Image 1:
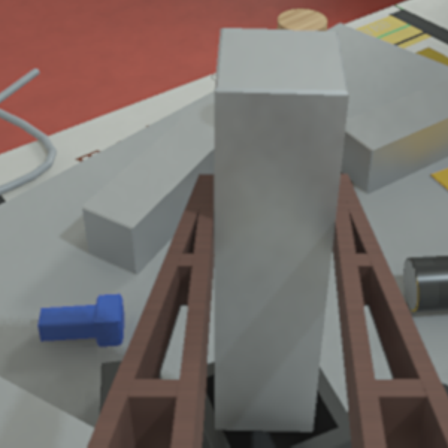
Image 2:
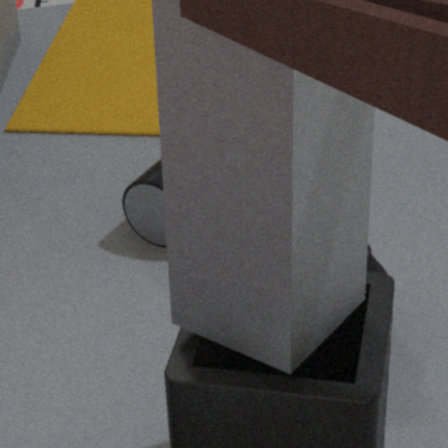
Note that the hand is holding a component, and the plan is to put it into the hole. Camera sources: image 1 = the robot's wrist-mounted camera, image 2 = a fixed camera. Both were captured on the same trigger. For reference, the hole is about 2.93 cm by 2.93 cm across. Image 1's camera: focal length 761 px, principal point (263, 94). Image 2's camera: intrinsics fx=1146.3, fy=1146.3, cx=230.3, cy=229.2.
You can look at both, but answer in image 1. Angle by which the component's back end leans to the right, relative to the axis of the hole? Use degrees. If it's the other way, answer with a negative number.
1
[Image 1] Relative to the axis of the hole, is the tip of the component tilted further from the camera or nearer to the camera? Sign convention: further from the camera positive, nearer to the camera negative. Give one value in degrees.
0
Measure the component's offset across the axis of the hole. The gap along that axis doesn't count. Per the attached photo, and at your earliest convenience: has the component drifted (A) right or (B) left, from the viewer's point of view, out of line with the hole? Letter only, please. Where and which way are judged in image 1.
B
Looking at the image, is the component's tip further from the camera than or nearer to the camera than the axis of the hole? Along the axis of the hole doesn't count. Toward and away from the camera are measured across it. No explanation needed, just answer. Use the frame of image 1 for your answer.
Further
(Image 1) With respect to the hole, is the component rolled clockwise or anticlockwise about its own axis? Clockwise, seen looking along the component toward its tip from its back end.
Clockwise
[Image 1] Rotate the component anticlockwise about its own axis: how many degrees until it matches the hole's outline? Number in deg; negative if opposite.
24
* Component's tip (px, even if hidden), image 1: (263, 389)
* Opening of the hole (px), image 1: (267, 402)
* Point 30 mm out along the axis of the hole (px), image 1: (269, 329)
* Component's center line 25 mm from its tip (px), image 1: (266, 328)
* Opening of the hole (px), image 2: (284, 323)
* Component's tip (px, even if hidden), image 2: (269, 313)
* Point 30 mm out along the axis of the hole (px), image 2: (284, 186)
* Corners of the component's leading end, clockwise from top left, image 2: (176, 325), (251, 261), (360, 302), (289, 373)
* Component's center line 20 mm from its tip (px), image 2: (269, 223)
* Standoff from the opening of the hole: 2 mm
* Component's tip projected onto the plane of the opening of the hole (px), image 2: (269, 321)
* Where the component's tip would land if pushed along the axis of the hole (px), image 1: (263, 394)
